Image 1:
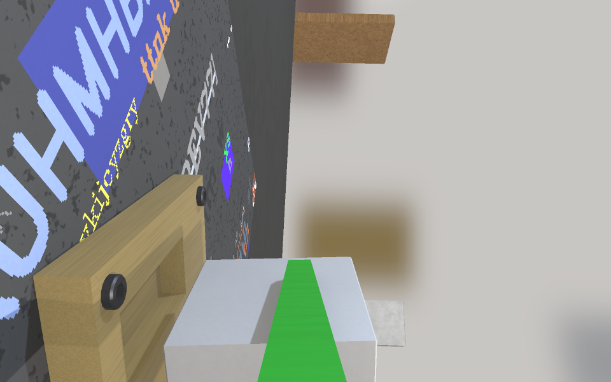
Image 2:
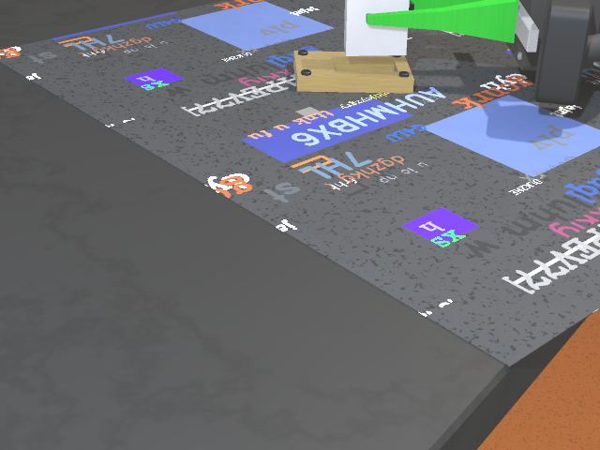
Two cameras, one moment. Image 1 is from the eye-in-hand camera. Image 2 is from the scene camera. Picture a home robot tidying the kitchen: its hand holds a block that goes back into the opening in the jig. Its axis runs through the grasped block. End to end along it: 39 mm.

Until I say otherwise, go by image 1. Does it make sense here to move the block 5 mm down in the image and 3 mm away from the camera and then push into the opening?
No. That move goes the wrong way. Tilt the block's rear end 3° down in the image, pivoting on its leading end. Move the block 5 mm up in the image and 3 mm away from the camera. Then push it straight in.
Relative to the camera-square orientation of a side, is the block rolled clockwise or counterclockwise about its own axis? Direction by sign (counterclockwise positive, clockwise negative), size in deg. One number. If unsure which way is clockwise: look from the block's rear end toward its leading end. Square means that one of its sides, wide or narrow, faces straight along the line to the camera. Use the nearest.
32
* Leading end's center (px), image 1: [190, 326]
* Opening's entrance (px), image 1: [159, 301]
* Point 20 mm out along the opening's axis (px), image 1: [243, 304]
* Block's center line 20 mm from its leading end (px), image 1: [279, 324]
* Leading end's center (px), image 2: [374, 51]
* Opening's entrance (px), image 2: [365, 66]
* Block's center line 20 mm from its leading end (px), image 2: [375, 20]
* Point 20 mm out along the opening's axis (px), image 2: [367, 35]
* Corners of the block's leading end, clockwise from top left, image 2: [343, 47], [402, 46], [406, 55], [345, 56]
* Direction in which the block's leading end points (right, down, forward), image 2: [0.00, 0.85, 0.53]
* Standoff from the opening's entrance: 9 mm
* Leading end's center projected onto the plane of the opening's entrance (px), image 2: [373, 64]
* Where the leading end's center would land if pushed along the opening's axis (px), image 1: [151, 325]
